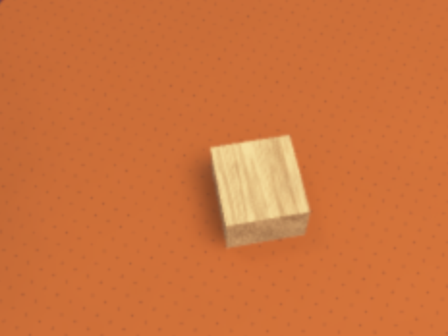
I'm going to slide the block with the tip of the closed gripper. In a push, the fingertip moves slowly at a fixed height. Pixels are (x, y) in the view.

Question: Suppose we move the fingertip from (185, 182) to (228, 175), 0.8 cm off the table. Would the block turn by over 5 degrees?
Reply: Yes.
